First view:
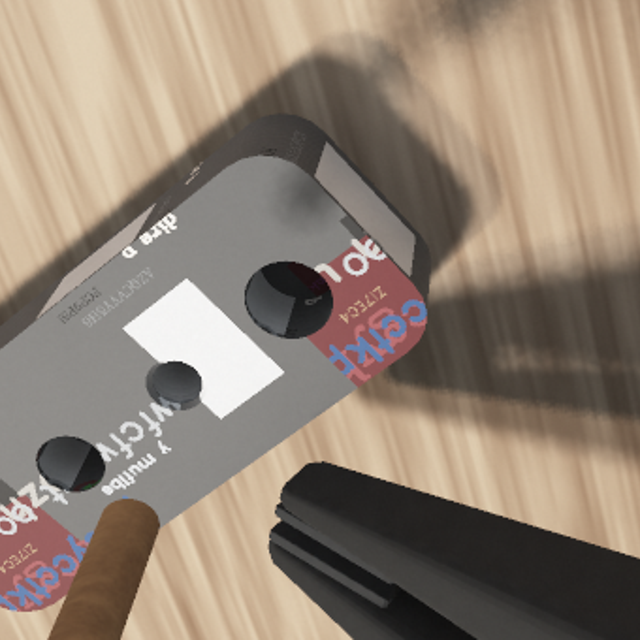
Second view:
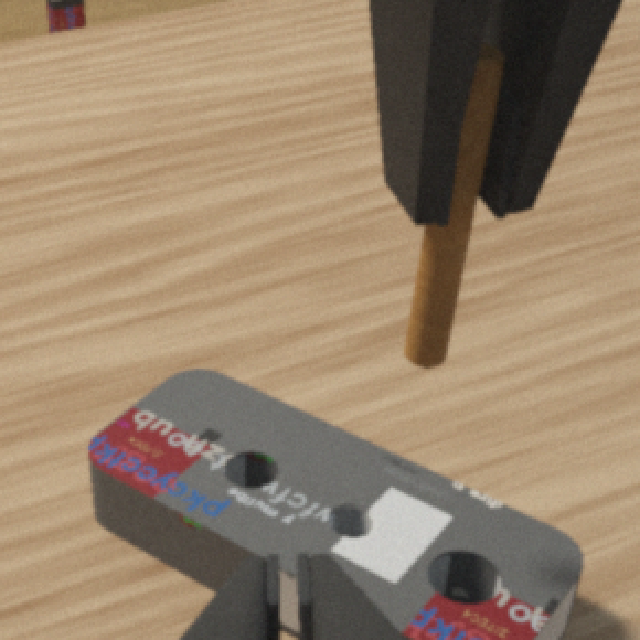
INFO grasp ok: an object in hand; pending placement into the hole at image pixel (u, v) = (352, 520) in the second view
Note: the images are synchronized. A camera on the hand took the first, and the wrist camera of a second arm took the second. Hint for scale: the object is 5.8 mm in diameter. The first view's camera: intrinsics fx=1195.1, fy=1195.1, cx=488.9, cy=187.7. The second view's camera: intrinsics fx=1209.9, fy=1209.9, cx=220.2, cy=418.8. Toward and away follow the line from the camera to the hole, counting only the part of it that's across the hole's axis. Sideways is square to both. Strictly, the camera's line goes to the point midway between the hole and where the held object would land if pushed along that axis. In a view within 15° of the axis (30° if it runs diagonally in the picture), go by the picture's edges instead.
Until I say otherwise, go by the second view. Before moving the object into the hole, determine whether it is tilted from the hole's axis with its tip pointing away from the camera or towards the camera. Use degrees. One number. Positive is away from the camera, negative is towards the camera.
+1
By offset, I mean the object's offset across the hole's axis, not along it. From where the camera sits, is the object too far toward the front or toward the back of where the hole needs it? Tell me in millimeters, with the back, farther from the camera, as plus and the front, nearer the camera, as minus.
-1 mm
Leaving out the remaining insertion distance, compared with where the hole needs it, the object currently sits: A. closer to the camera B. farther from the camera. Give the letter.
A
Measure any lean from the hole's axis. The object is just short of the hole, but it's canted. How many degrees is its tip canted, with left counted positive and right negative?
+2°
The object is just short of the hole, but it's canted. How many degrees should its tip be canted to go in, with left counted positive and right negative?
-2°
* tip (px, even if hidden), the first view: x=131, y=518
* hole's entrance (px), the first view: x=176, y=385
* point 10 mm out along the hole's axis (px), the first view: x=156, y=431
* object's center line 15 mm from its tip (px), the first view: x=89, y=626
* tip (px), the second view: x=424, y=357
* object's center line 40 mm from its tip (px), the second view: x=474, y=83
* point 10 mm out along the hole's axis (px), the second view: x=357, y=473
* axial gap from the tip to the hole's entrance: 34 mm
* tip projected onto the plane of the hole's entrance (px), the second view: x=401, y=532
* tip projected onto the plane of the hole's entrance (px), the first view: x=204, y=341
